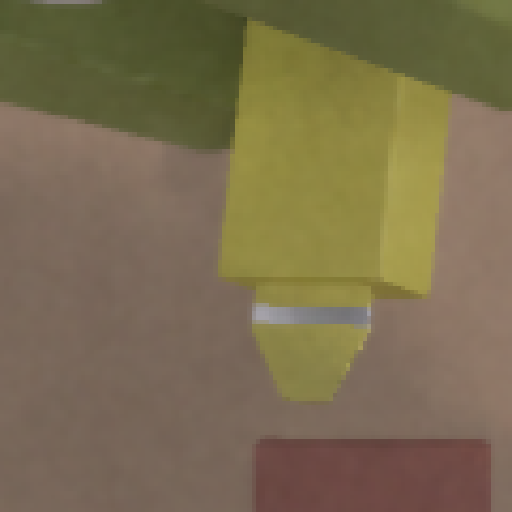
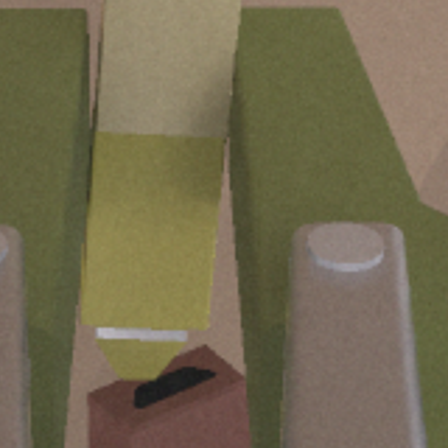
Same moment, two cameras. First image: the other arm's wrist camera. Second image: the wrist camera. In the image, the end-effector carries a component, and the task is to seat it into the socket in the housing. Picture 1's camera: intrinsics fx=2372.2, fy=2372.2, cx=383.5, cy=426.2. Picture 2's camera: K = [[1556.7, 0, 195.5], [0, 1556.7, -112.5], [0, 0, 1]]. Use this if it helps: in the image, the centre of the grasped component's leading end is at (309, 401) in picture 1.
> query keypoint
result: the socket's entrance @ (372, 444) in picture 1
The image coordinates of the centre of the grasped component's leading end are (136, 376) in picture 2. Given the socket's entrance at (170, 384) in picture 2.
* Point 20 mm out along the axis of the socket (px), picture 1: (374, 95)
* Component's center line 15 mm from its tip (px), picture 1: (339, 141)
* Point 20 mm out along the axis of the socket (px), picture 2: (168, 184)
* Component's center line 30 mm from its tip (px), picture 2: (164, 55)
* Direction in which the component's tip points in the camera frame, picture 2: [-0.09, 0.96, 0.25]
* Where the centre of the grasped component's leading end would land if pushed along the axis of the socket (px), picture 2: (137, 399)
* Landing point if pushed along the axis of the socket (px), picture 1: (308, 443)
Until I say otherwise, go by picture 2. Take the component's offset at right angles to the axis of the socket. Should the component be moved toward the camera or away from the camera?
away from the camera
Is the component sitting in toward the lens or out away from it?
in
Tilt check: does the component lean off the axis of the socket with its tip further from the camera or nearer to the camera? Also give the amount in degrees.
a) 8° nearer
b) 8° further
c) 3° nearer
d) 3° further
c
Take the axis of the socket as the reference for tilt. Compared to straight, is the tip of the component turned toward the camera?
Yes
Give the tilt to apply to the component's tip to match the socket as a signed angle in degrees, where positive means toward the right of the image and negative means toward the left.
+5°
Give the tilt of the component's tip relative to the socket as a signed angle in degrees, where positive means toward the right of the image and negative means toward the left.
-5°
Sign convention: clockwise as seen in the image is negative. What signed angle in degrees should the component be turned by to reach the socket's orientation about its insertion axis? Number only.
31
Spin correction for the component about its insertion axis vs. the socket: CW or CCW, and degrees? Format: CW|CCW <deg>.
CCW 31
